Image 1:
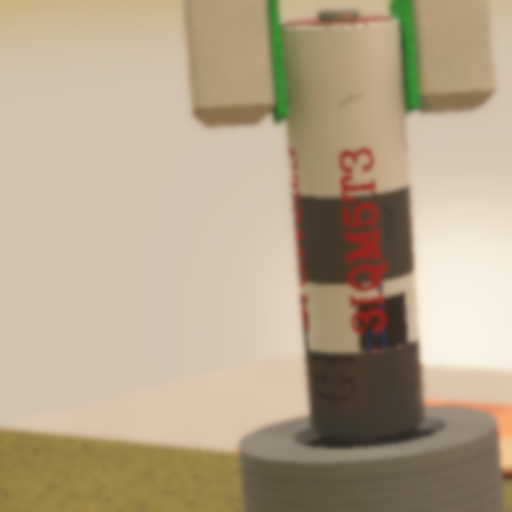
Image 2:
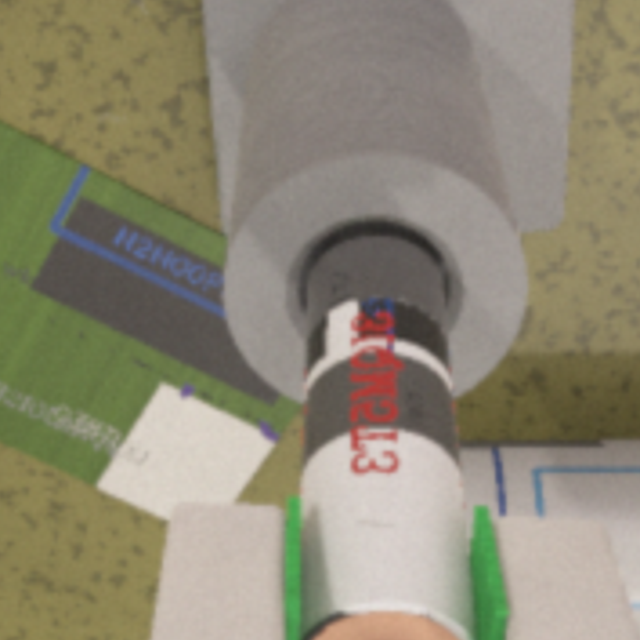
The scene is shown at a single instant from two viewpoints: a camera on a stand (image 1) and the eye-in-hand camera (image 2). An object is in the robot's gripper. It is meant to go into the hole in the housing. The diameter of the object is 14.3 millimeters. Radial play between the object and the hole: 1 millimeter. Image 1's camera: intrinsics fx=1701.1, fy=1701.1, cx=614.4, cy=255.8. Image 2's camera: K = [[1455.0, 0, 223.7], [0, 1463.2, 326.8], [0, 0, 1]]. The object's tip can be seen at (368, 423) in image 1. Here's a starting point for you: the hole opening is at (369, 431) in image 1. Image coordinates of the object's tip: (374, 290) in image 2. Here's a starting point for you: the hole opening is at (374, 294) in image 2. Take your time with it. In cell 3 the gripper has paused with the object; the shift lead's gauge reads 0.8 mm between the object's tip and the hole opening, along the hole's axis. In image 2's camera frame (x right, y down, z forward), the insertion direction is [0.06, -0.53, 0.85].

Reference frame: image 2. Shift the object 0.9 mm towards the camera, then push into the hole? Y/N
No. That move goes the wrong way. Swing the object's rear end 6 deg towards the camera, pivoting on its tip. Shift the object 0.9 mm away from the camera. Then guide it straight in.
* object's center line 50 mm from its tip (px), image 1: (338, 20)
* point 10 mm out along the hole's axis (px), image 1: (363, 351)
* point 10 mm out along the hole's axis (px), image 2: (376, 345)
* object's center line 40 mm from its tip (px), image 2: (383, 573)
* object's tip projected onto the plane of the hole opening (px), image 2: (374, 286)
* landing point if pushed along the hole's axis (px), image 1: (368, 429)
